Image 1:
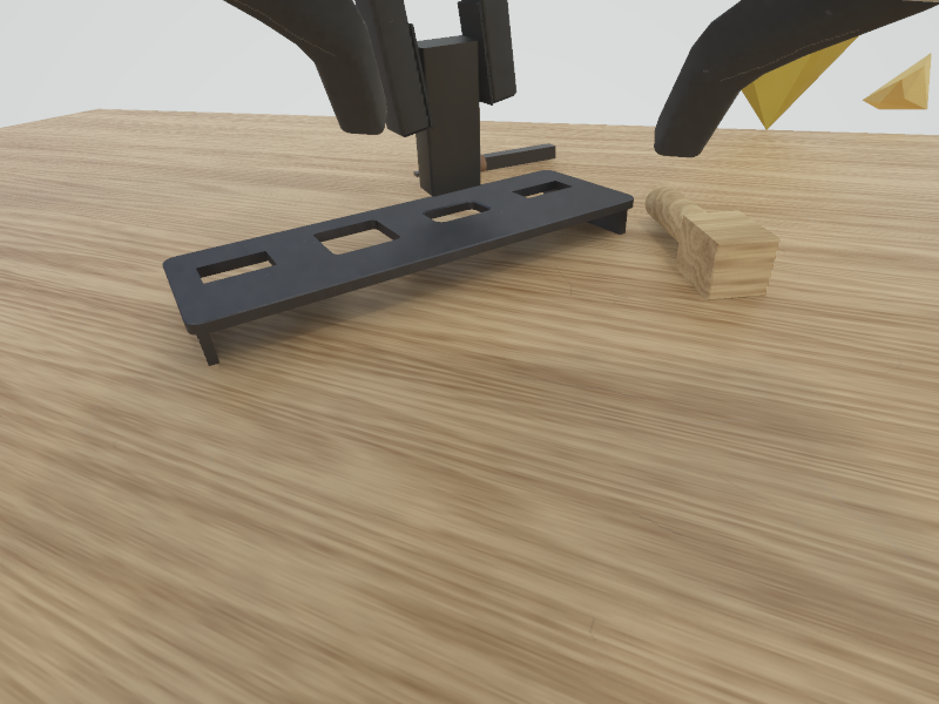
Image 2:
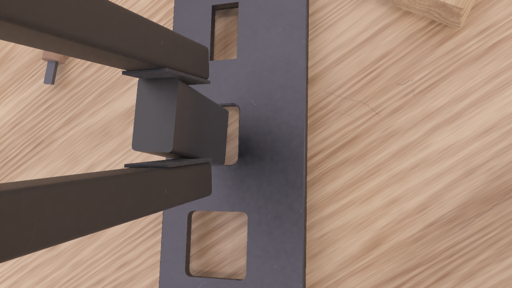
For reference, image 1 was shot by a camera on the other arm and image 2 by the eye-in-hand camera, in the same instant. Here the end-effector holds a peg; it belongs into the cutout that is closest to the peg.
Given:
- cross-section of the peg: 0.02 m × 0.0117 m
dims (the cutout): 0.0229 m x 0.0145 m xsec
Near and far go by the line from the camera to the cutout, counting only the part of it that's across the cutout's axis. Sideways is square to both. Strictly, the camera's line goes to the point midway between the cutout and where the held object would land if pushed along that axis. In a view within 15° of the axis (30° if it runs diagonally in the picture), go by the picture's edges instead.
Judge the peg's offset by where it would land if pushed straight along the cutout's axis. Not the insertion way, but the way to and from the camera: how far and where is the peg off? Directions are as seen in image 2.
2 mm too close to the camera
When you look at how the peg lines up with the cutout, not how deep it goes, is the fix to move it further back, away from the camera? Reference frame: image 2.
Yes
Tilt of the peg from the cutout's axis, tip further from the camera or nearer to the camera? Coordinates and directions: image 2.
Further
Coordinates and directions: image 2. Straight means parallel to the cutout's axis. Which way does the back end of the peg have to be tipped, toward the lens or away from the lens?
Away from the lens
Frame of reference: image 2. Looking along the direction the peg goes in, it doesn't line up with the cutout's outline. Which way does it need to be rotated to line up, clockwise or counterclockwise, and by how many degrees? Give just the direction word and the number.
counterclockwise 3
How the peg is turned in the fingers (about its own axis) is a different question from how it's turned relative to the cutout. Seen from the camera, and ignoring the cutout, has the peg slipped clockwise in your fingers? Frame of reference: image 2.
Yes
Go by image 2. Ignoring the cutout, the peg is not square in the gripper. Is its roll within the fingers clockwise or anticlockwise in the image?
Clockwise
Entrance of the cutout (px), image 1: (456, 210)
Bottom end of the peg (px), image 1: (450, 185)
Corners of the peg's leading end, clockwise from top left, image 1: (418, 185), (466, 174), (482, 184), (432, 197)
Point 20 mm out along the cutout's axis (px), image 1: (453, 156)
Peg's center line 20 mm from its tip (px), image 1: (447, 129)
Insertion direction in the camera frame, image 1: [0.05, 0.84, 0.54]
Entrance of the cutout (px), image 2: (220, 134)
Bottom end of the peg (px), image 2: (211, 136)
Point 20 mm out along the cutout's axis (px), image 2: (196, 124)
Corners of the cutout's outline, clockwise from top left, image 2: (203, 105), (239, 104), (237, 164), (201, 164)
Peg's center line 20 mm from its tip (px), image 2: (191, 128)
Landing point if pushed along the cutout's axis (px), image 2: (222, 141)
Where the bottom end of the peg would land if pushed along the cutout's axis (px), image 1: (452, 212)
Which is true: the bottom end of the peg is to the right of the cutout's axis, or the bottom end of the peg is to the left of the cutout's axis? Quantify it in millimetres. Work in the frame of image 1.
Left, 2 mm
